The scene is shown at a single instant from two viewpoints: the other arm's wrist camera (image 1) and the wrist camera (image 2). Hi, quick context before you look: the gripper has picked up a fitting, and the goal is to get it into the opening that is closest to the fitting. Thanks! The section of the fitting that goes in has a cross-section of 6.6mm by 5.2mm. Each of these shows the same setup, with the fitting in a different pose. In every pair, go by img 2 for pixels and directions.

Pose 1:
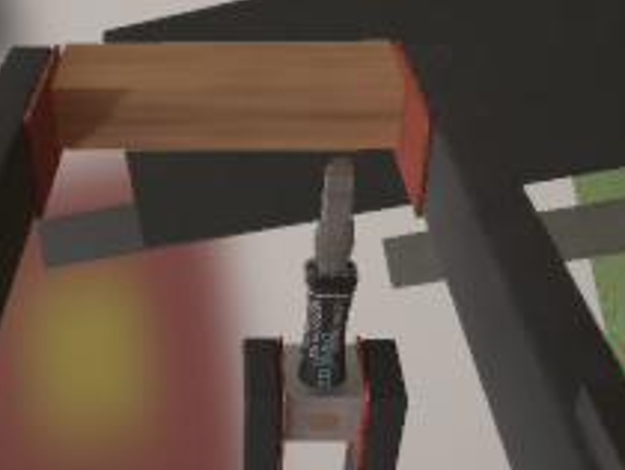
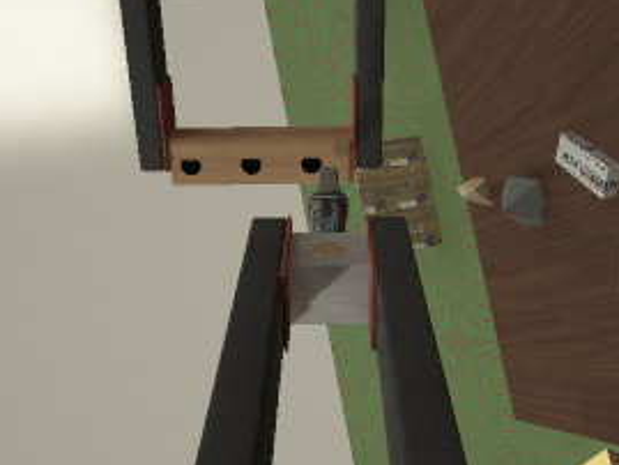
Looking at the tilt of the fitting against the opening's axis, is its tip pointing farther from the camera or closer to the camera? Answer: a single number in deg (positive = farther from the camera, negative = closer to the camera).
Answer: 0
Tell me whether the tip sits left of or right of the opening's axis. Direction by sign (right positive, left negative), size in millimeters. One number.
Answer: 6
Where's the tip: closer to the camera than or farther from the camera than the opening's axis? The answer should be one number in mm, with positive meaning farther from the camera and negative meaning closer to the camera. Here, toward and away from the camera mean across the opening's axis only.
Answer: -1
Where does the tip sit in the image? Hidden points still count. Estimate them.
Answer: [328, 170]
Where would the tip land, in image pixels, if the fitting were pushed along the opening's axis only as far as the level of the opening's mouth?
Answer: [327, 162]

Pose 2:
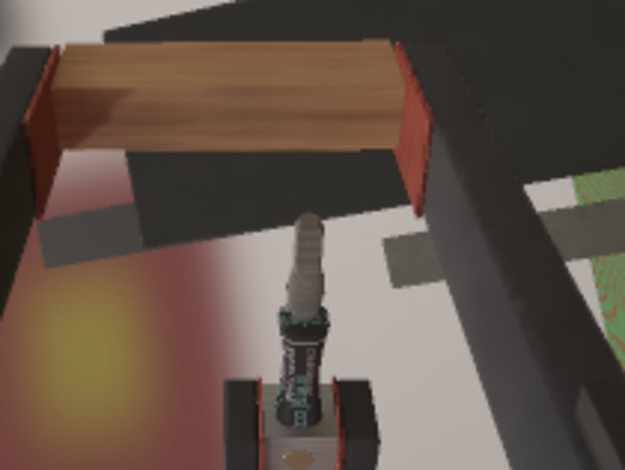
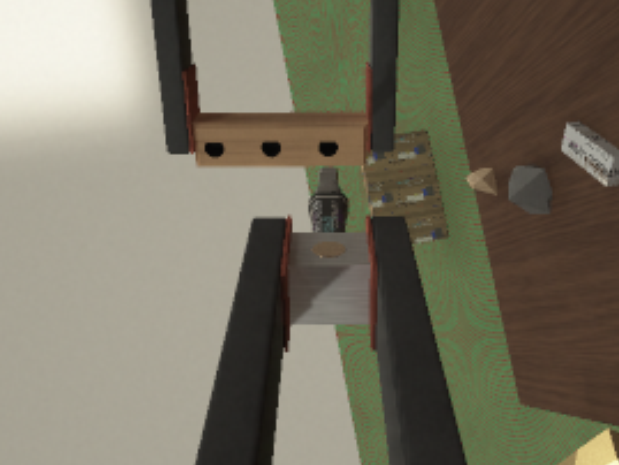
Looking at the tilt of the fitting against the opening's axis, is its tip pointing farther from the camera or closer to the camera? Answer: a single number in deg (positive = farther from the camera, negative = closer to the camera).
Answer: 0
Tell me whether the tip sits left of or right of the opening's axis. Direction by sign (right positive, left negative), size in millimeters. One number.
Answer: 0
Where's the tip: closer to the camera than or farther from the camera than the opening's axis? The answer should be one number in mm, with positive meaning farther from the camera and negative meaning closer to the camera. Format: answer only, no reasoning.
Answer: 0
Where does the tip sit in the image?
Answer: [328, 170]
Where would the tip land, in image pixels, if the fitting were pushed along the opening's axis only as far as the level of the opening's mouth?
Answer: [328, 147]
